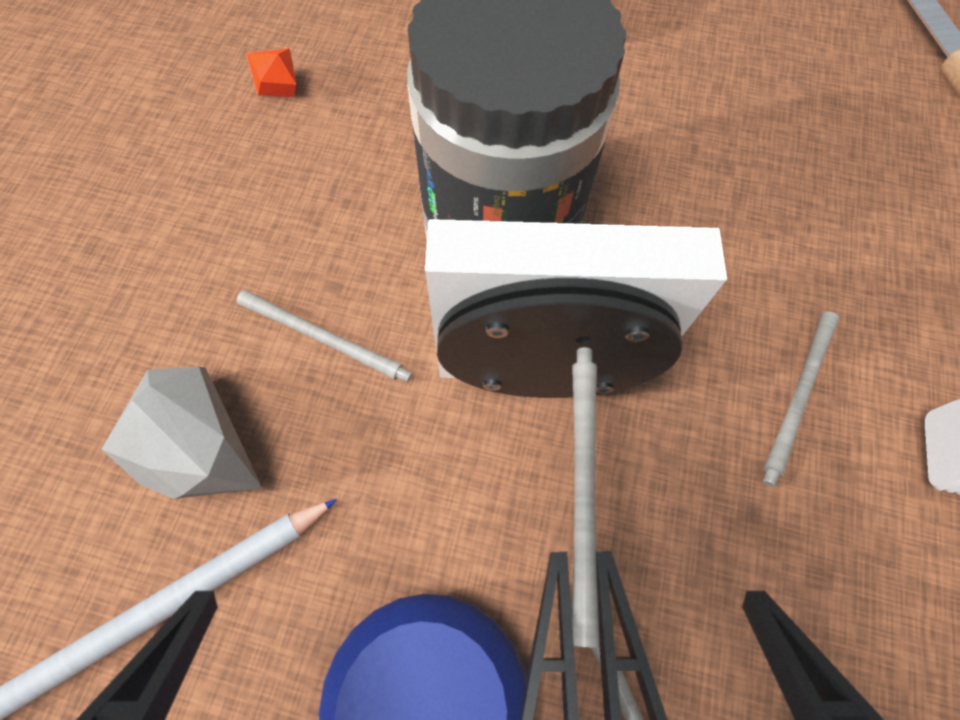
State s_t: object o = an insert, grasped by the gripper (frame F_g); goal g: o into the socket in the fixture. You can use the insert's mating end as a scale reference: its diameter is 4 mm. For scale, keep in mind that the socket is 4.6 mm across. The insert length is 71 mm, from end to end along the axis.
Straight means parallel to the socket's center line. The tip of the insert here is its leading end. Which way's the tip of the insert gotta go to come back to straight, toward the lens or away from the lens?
Toward
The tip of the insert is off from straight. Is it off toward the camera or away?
away
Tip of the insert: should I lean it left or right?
Left.
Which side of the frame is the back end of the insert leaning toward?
Left
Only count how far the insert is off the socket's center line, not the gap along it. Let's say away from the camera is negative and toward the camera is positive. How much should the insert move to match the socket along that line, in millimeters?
-3.7 mm
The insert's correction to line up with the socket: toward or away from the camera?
Away
